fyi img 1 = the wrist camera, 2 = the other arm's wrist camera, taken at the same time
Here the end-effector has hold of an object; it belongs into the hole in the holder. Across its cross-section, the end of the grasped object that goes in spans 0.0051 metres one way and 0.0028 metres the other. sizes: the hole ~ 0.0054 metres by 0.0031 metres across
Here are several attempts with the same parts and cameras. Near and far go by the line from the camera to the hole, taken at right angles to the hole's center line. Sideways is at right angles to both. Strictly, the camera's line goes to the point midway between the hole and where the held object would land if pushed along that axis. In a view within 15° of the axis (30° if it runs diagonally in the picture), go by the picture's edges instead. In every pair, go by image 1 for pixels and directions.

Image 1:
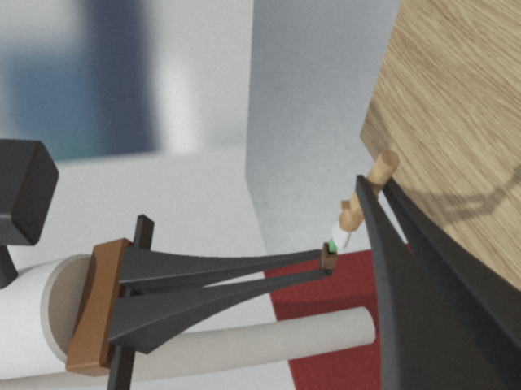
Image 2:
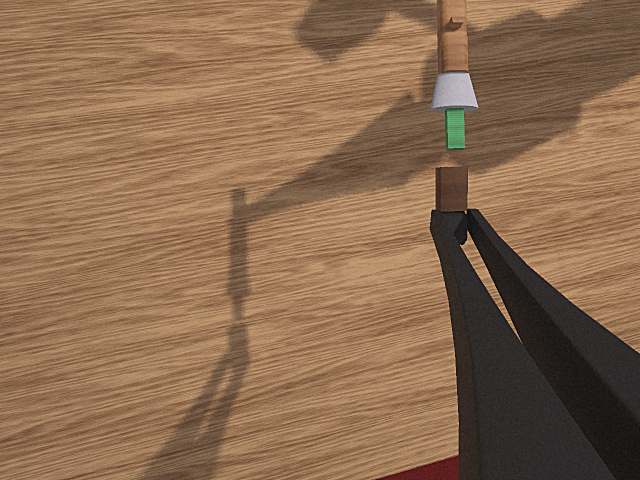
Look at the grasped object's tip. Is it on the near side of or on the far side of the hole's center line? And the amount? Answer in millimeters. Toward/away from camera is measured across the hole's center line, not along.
1 mm to the near side
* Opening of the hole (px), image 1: (330, 249)
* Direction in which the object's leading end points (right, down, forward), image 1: [-0.15, 0.55, 0.82]

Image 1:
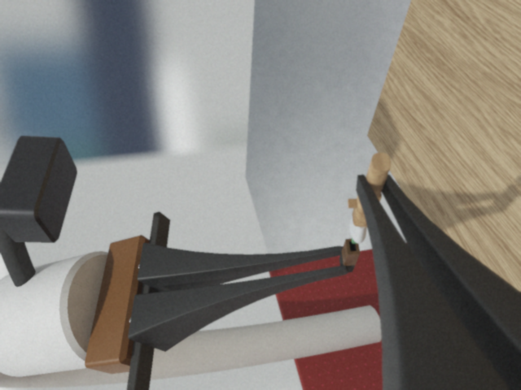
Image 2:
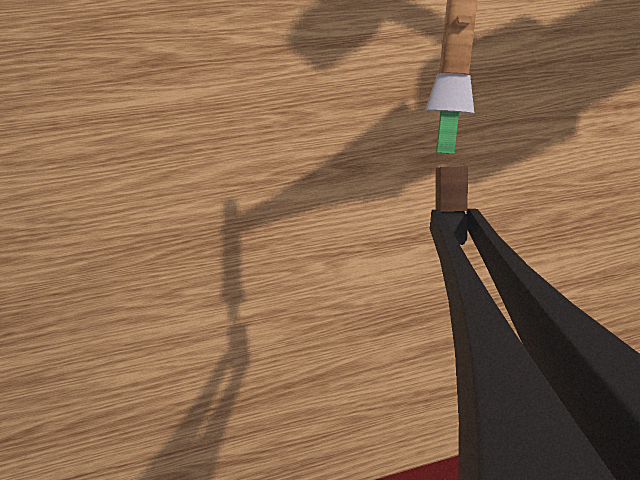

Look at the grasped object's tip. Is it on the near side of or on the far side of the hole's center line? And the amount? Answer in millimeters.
2 mm to the far side
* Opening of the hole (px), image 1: (352, 246)
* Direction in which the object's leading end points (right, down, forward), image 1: [0.07, 0.48, 0.88]

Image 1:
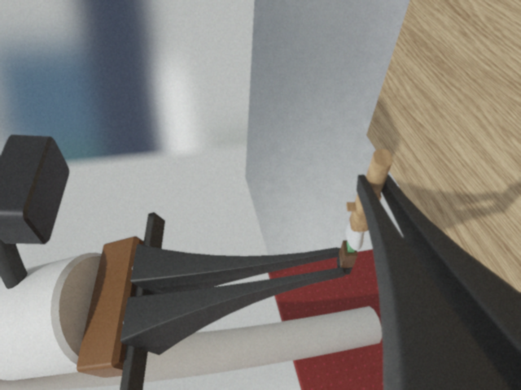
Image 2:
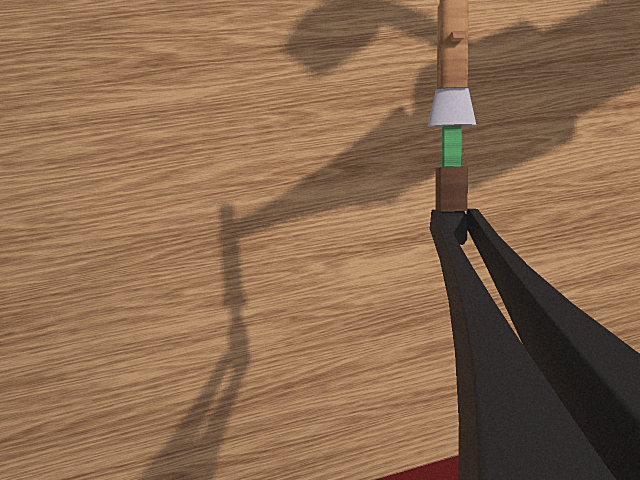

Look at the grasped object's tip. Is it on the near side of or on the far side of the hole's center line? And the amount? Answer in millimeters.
0 mm
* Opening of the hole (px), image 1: (350, 247)
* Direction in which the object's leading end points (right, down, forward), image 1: [0.02, 0.56, 0.83]

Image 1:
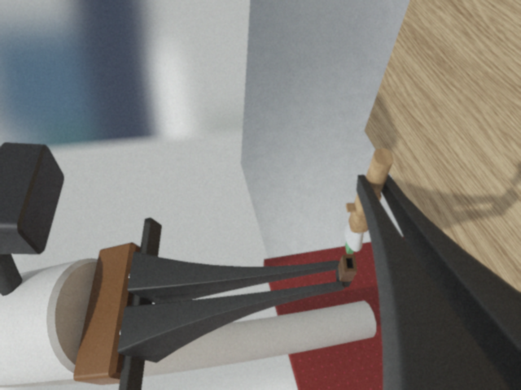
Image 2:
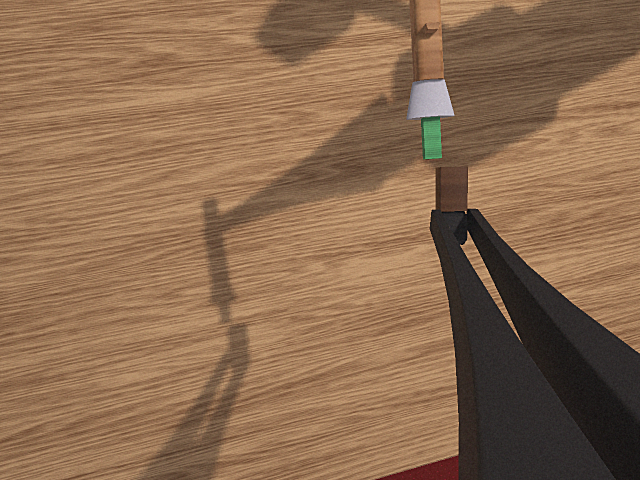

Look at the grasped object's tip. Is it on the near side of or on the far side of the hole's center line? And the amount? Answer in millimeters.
5 mm to the far side
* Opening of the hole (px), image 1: (349, 263)
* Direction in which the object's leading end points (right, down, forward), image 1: [0.01, 0.57, 0.82]
